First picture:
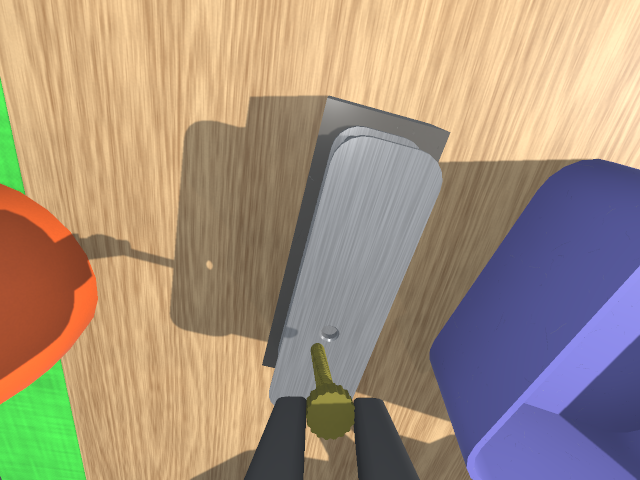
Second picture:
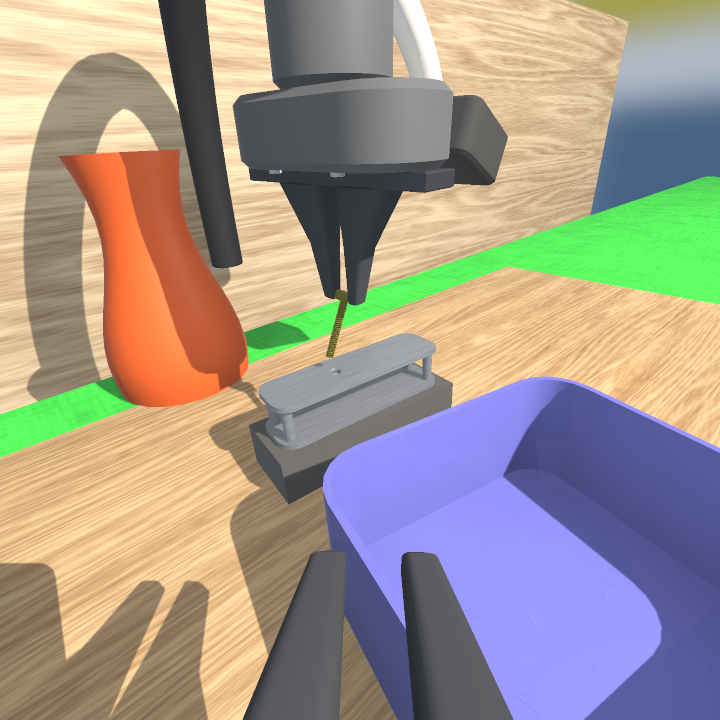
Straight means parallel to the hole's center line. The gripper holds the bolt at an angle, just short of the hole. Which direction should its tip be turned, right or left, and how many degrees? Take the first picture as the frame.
Right, 6.7 degrees
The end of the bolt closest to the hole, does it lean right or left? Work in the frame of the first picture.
It leans left.
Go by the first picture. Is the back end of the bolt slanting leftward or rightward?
It slants rightward.
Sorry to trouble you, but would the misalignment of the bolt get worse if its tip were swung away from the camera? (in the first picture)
Yes
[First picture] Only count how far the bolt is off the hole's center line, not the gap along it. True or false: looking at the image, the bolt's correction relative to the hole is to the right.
True
